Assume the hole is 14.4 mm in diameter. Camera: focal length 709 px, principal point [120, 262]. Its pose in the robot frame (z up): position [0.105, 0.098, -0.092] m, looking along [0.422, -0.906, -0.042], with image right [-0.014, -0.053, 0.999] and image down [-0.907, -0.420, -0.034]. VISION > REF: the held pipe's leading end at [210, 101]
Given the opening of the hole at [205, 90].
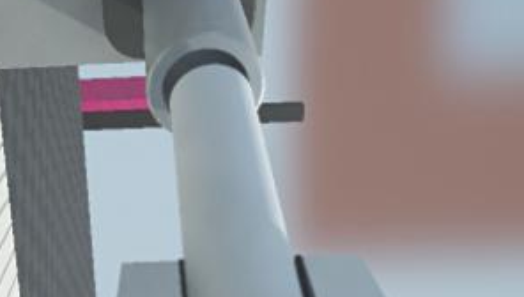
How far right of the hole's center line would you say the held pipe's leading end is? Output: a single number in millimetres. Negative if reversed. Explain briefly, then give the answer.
Tip at [210, 101], hole at [205, 90]
Gap along the axis ≈ 2.1 mm
Pushed straight in, it lands at [209, 95]
Its miss has a component of 3.3 px right
Scale that way ≈ 6.18 px/mm
Offset = 3.3 / 6.18 = 0.5 mm
Final answer: +0.5
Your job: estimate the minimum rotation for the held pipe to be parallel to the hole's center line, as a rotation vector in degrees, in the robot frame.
[0, 0, -5]
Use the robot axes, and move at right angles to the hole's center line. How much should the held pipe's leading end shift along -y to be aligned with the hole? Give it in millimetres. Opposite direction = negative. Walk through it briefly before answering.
Move right ≈ -0.5 mm, along [0.08, 0.17, 0.98]
Move farther from the camera ≈ -1.1 mm, along [-0.42, -0.89, 0.19]
y: -0.5 × 0.17 + -1.1 × -0.89 = 0.9 mm
Final answer: -0.9
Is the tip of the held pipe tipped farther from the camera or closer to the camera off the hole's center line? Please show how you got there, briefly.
If it were straight, the held pipe would be seen about 28° from end-on
It's seen about 32° from end-on
Its rear end leans 32 - 28 = 4° farther from the camera, so its tip points closer to the camera
Final answer: Closer
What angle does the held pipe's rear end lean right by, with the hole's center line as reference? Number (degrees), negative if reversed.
-1
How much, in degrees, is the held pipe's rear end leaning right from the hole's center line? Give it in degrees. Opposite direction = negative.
-1
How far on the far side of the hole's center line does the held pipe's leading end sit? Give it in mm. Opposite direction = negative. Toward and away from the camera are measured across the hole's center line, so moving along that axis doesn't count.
+1.1
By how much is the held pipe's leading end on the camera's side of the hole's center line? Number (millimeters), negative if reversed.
-1.1
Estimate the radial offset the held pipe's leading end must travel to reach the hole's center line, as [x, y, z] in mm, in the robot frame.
[0.4, 0.9, -0.7]
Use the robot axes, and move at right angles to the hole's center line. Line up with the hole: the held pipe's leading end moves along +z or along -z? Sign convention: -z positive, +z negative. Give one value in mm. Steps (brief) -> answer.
Move right ≈ -0.5 mm, along [0.08, 0.17, 0.98]
Move farther from the camera ≈ -1.1 mm, along [-0.42, -0.89, 0.19]
z: -0.5 × 0.98 + -1.1 × 0.19 = -0.7 mm
Final answer: +0.7
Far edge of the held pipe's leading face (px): [217, 135]
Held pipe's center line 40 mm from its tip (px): [239, 276]
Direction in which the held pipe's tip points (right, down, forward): [0.01, -0.70, 0.72]
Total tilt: 5 degrees
